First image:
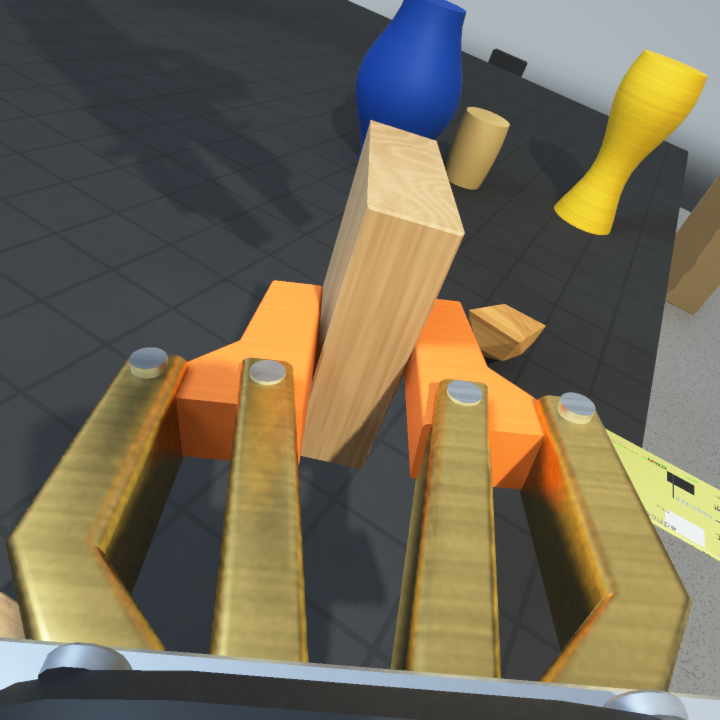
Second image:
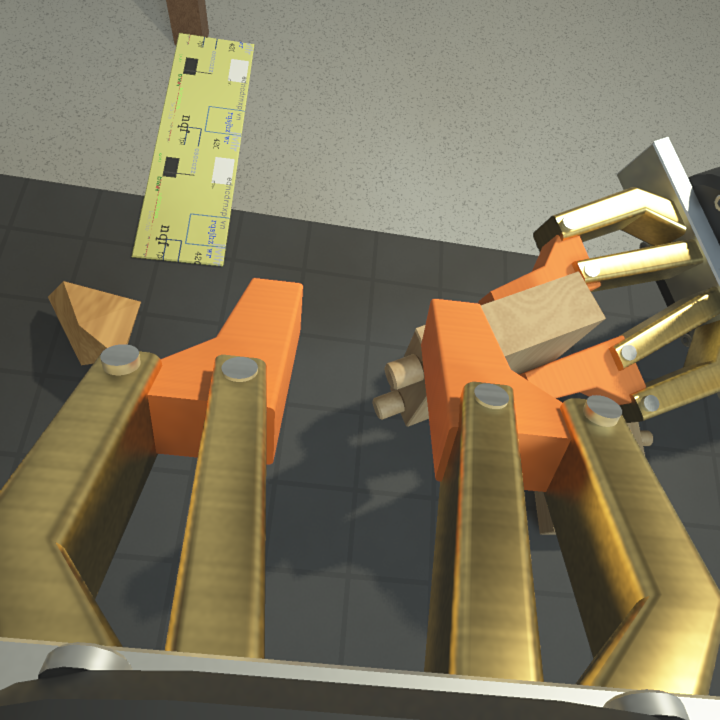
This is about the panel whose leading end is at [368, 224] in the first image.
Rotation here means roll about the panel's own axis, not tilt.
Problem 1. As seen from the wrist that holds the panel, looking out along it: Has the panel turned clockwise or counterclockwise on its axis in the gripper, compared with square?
clockwise
